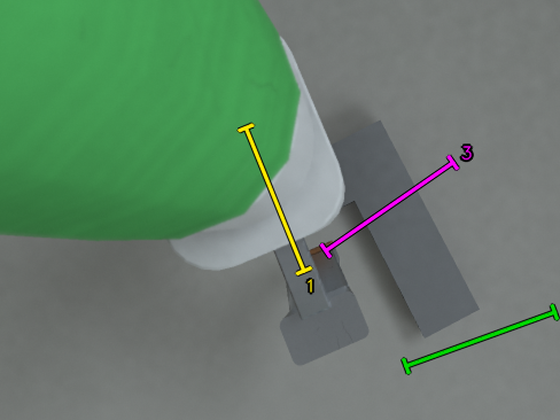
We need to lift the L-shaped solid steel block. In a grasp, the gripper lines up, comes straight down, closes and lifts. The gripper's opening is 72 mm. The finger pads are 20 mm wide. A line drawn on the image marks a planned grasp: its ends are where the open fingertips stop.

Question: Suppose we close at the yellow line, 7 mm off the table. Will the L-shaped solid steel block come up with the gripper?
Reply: Yes.
